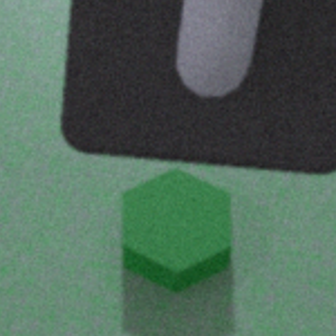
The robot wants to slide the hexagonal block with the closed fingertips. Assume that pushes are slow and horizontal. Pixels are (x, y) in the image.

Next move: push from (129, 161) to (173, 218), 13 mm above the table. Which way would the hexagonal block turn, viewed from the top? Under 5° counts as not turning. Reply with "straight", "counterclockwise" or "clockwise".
straight
